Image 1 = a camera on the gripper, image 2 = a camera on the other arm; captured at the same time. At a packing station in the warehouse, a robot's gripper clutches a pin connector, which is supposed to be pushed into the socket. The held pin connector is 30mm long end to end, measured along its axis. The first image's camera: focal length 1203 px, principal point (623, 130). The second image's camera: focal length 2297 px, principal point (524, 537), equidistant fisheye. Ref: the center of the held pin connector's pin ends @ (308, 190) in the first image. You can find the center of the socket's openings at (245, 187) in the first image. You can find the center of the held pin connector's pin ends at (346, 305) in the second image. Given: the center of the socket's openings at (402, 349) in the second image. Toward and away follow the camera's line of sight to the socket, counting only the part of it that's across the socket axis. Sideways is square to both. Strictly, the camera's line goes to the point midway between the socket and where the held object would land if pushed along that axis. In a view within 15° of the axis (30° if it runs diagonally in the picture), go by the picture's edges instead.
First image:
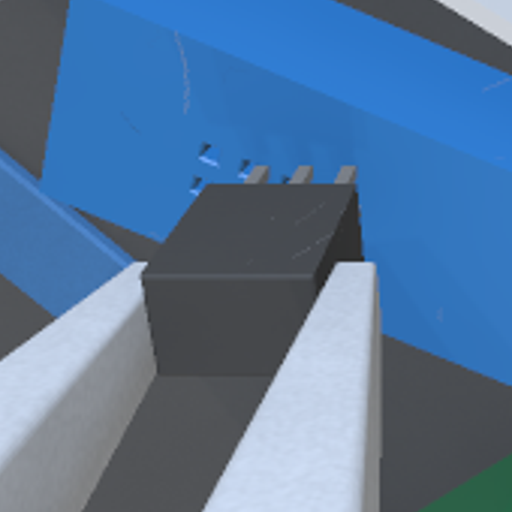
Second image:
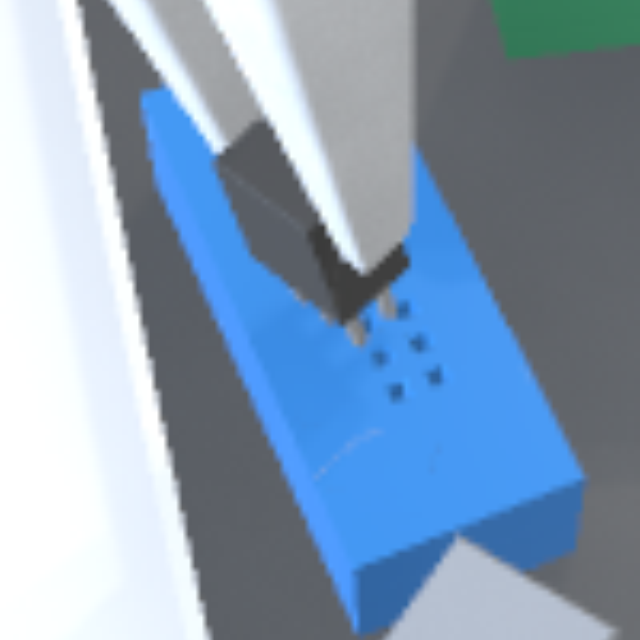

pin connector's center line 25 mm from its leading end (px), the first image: (247, 302)
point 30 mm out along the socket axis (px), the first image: (114, 341)
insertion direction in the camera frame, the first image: [0.15, -0.46, 0.87]
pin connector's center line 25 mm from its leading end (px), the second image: (302, 186)
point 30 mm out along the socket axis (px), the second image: (399, 216)
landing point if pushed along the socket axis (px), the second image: (346, 310)
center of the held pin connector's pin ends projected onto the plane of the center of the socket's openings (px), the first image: (313, 185)
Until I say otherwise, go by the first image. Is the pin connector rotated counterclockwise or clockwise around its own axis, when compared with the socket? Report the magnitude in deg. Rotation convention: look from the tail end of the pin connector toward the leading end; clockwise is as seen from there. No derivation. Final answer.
counterclockwise, 22°
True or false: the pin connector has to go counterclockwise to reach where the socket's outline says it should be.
False.
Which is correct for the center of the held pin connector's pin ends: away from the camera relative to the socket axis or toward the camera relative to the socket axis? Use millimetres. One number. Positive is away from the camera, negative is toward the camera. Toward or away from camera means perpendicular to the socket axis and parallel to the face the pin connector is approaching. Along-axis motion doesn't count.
-6.3
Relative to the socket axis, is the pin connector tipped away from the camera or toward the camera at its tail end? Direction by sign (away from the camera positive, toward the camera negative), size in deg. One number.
-9
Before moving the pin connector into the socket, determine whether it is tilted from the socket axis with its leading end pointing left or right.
left
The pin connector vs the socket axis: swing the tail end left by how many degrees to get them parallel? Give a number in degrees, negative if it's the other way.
4
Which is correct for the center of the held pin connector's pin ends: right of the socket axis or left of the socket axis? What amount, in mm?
right, 6.0 mm
